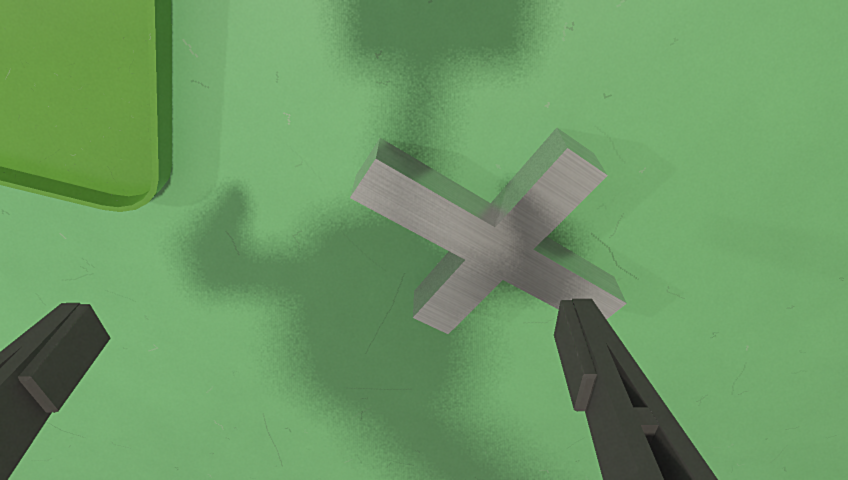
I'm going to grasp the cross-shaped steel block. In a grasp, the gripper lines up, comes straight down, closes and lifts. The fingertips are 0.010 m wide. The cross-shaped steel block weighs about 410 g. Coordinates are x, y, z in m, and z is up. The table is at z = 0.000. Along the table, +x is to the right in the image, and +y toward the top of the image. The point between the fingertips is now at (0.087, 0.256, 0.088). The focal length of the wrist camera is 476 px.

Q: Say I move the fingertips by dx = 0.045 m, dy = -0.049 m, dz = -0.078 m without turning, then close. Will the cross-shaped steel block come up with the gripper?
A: Yes

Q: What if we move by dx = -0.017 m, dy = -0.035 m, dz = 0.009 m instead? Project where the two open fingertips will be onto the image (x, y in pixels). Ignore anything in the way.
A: (67, 462) and (461, 462)

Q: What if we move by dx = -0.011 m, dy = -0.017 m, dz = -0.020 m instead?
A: (130, 307) and (482, 304)
